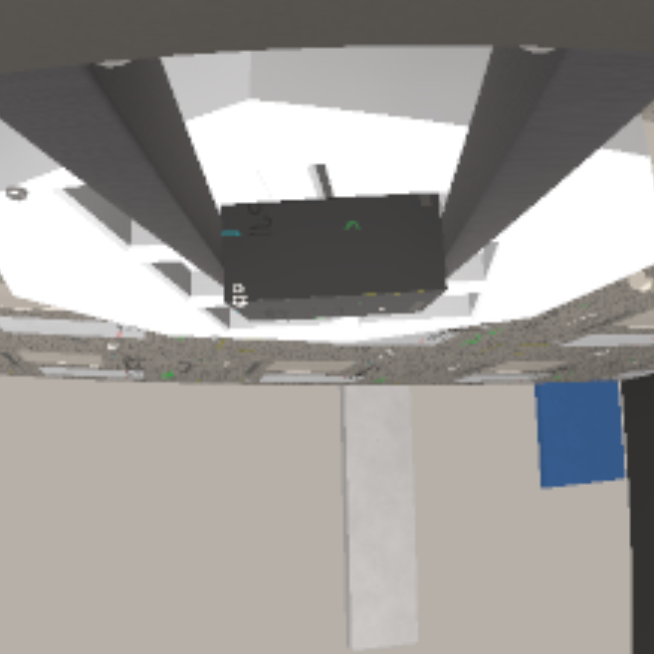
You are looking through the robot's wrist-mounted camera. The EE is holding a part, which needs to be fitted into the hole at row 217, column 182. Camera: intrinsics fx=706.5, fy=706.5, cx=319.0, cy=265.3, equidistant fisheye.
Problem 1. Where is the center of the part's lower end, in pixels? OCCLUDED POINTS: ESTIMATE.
(330, 222)
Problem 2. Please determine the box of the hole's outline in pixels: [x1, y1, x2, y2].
[57, 172, 289, 251]
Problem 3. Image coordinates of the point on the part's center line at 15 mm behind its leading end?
(334, 283)
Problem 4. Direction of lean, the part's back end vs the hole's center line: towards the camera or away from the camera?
away
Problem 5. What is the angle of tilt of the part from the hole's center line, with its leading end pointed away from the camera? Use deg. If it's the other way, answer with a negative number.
-7
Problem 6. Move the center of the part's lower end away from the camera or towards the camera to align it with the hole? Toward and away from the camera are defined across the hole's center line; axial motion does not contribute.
away
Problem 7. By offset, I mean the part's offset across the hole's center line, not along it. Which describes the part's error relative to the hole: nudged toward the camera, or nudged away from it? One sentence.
It's nudged toward the camera.
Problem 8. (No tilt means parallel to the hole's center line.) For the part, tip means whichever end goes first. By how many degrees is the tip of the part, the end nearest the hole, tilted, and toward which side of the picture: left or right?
2° to the left
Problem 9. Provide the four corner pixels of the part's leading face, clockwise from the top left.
(221, 204), (438, 191), (415, 236), (247, 246)
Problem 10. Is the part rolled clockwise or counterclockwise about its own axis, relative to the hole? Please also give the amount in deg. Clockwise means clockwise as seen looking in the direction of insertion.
5° clockwise
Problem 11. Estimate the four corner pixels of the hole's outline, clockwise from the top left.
(57, 190), (253, 172), (289, 240), (130, 251)
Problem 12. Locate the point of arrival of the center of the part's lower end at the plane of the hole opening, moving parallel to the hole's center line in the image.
(330, 208)
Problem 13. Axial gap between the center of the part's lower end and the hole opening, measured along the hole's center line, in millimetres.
3.7 mm
